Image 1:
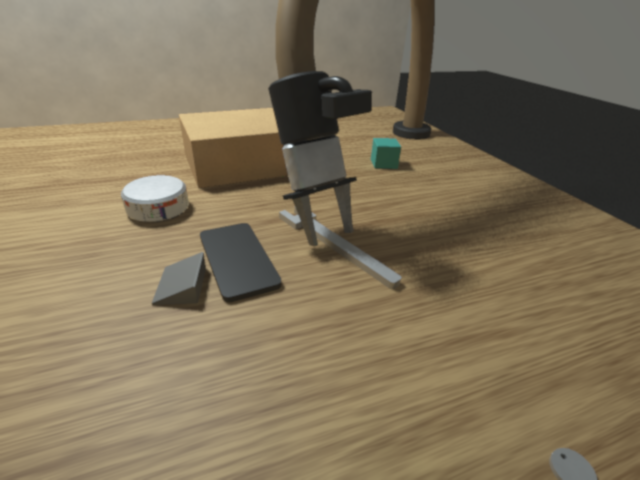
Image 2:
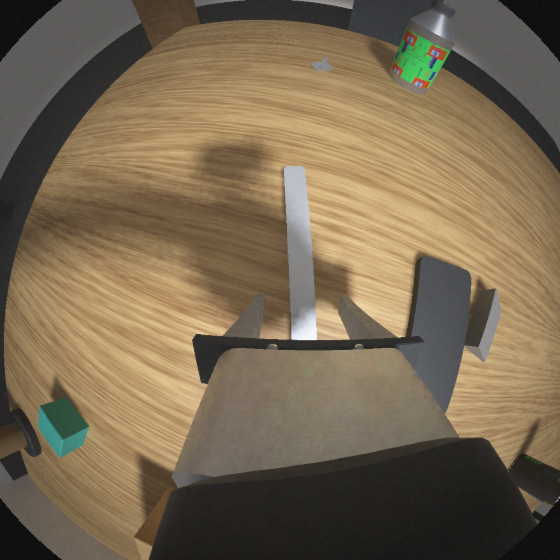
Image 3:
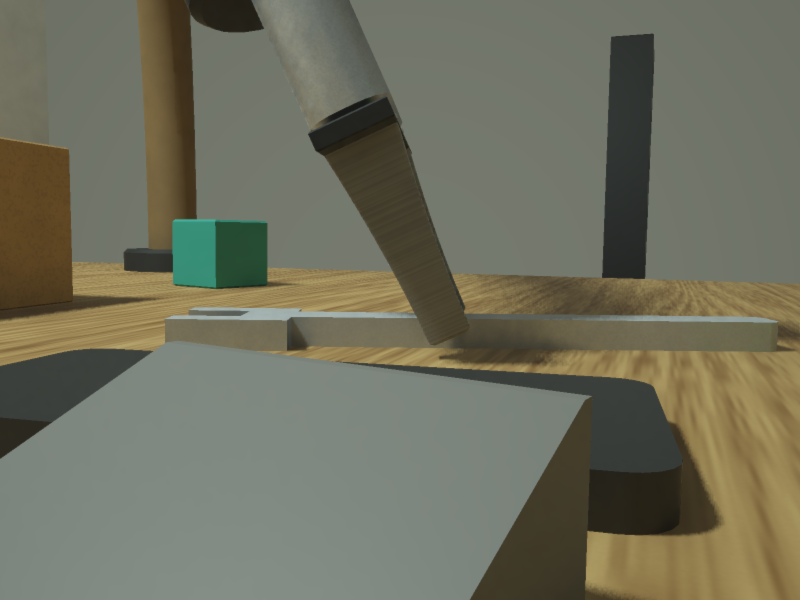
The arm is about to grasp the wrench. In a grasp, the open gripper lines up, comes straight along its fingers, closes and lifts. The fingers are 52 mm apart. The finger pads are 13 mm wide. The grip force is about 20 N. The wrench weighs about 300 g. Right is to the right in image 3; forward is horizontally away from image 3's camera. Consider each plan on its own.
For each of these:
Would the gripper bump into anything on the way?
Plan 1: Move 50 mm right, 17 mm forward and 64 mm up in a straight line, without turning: No.
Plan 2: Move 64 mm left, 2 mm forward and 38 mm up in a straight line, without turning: No.
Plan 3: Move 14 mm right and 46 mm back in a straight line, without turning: Yes.
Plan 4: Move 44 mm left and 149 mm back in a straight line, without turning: Yes.
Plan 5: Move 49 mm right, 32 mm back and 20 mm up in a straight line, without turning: No.
